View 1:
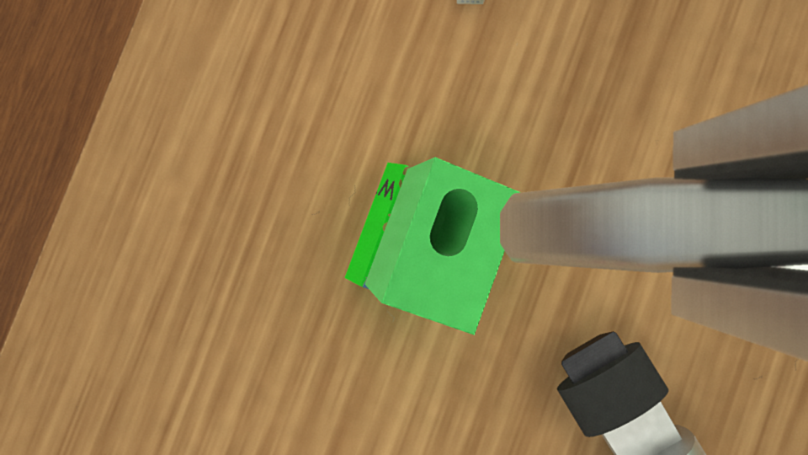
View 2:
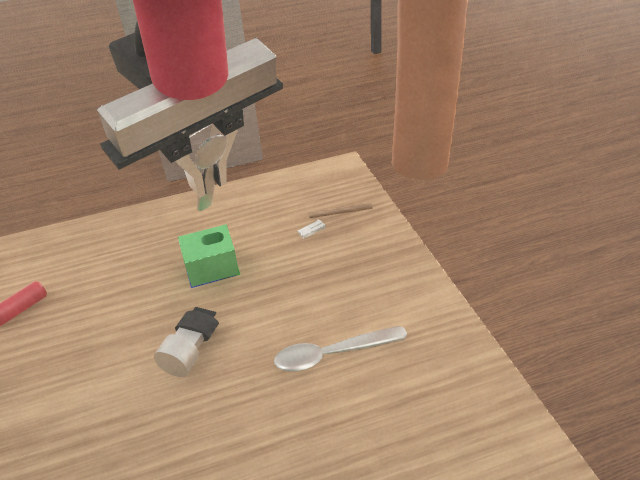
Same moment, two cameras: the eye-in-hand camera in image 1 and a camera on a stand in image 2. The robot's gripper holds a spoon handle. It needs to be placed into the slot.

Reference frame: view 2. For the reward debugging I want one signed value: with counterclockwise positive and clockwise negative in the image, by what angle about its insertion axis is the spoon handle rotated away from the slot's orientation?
20°
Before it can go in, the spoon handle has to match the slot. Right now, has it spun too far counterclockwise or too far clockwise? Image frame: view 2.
counterclockwise
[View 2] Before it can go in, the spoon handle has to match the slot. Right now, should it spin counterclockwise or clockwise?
clockwise
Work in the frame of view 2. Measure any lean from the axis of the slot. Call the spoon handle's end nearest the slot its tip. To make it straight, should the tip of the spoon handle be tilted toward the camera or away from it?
The tip should be tilted 14° toward the camera.
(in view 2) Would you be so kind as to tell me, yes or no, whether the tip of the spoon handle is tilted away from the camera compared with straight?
Yes
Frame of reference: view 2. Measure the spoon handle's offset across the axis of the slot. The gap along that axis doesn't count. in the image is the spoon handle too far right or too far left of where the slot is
too far left
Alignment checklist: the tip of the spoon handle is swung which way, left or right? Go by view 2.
left
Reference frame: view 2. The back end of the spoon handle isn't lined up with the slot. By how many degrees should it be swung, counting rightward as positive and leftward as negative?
-8°
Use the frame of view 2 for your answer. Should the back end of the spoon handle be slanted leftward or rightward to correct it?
It should be slanted leftward.
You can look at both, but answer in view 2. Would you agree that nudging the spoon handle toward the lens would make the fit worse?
No
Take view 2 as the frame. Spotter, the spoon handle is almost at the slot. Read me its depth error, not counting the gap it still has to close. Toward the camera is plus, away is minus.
-1.4 mm
